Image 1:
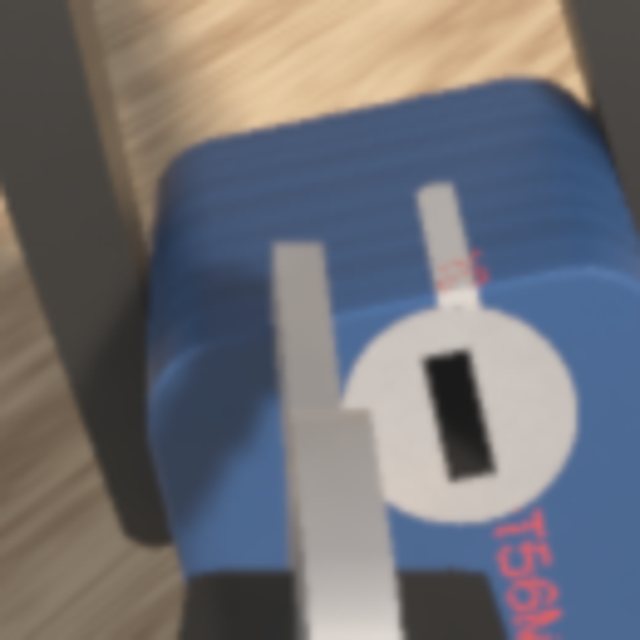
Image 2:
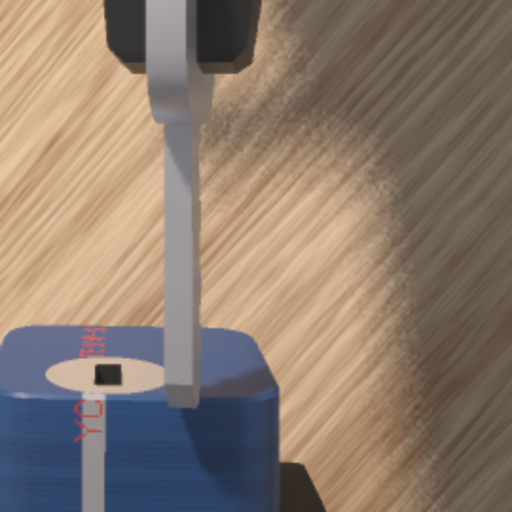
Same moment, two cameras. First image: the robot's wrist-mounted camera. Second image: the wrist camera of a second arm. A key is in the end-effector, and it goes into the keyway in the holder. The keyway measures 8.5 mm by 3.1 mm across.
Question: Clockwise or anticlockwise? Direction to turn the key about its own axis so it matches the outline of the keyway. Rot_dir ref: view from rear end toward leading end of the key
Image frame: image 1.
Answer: Anticlockwise

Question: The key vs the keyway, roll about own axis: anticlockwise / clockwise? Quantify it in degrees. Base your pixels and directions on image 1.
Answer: Clockwise, 12 degrees
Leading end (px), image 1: (296, 282)
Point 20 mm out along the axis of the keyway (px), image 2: (109, 197)
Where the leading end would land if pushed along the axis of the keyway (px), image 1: (295, 281)
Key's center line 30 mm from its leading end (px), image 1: (327, 584)
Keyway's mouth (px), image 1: (459, 415)
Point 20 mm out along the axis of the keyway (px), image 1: (496, 604)
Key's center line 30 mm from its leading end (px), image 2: (183, 111)

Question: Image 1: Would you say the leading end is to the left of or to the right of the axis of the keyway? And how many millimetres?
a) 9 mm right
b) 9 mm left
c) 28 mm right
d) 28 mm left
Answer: b

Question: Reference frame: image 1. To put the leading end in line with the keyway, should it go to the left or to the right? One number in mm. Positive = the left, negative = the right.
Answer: -9
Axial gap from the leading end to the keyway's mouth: 0 mm

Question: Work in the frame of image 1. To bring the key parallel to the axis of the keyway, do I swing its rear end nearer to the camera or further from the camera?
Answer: Nearer

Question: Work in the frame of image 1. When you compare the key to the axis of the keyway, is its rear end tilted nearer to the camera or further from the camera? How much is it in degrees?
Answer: Further, 2 degrees
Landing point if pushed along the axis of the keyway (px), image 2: (183, 406)
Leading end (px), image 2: (183, 404)

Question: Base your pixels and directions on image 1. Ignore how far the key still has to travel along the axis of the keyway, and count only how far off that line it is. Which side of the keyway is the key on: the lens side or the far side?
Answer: the lens side
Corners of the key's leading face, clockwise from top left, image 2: (172, 400), (199, 402), (195, 408), (168, 406)
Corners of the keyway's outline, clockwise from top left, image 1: (420, 356), (469, 346), (498, 473), (448, 483)
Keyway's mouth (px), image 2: (108, 374)
